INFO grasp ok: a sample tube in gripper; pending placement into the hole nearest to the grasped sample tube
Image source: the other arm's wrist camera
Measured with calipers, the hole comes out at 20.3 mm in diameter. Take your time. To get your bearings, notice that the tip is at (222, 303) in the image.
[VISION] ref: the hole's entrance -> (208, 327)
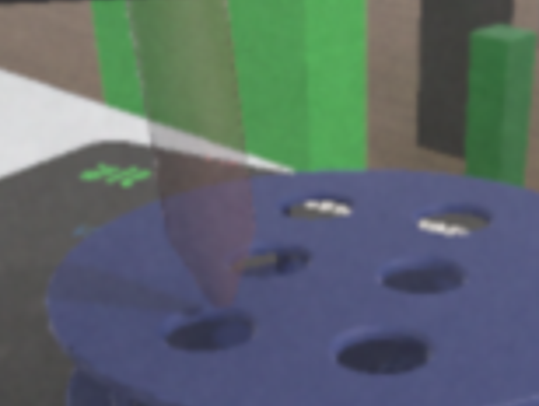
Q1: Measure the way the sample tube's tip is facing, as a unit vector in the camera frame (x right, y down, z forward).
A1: [0.07, 0.83, 0.56]

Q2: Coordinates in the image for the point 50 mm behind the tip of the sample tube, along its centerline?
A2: (187, 70)

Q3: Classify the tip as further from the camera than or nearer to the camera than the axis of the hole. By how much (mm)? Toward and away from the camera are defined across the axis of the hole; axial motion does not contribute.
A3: Further, 5 mm

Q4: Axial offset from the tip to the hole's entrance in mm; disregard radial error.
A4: 3 mm

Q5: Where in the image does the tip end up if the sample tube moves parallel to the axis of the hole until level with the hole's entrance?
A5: (223, 315)
